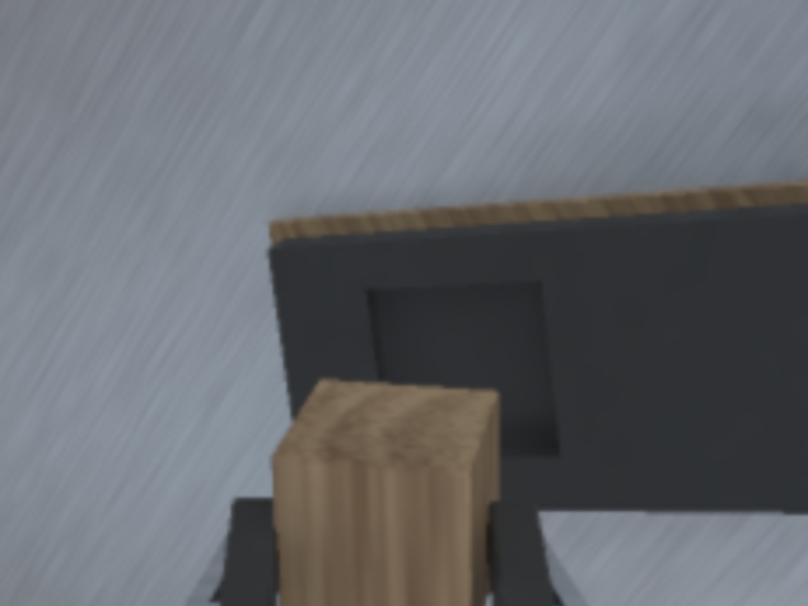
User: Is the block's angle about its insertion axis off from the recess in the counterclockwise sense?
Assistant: No.

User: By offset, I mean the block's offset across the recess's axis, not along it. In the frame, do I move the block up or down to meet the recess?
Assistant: up

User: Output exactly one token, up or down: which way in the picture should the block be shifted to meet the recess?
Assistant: up

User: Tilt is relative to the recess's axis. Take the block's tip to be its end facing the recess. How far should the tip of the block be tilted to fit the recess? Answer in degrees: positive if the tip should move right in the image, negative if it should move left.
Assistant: +4°

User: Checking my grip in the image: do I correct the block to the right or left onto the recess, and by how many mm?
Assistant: Left, 2 mm

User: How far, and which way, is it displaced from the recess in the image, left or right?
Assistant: 2 mm right

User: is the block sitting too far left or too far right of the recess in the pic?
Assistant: too far right

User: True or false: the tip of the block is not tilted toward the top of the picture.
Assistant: False

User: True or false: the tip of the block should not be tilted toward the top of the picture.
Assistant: True

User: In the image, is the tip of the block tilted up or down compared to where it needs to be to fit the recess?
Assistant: up
